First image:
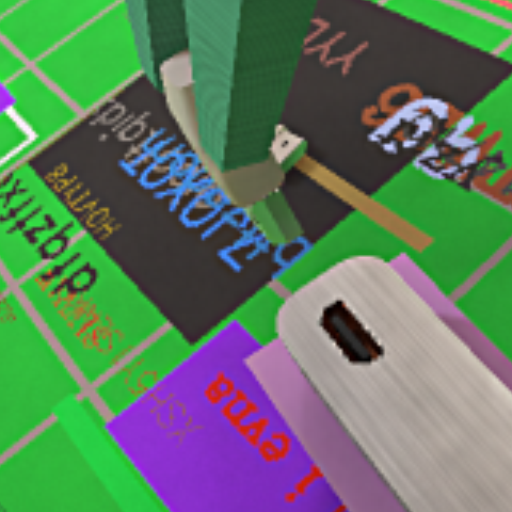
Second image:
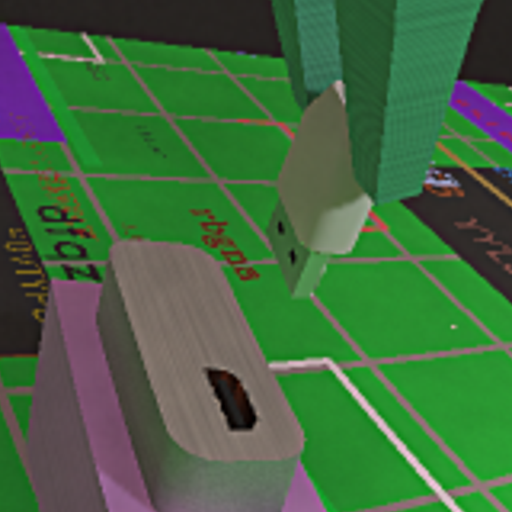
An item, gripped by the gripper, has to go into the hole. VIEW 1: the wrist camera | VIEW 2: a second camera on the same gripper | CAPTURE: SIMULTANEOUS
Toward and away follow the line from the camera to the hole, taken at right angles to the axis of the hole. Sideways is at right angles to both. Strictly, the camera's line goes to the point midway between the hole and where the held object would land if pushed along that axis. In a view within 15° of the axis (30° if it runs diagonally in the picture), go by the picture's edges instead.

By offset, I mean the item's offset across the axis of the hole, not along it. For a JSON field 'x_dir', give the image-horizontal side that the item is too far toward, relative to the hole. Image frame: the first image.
left
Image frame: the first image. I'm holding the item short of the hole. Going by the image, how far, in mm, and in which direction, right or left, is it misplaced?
2.0 mm, left
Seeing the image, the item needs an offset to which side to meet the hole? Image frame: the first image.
The right
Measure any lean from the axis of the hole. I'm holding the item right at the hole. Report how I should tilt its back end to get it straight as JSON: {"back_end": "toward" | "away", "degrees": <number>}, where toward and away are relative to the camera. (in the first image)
{"back_end": "toward", "degrees": 8.7}
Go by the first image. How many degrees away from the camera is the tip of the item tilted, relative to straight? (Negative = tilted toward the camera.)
-8.7°
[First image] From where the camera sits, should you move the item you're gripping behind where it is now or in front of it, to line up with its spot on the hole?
In front
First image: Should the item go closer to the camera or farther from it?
Closer
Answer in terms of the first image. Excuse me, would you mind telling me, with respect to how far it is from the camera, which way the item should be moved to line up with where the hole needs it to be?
Nearer the camera
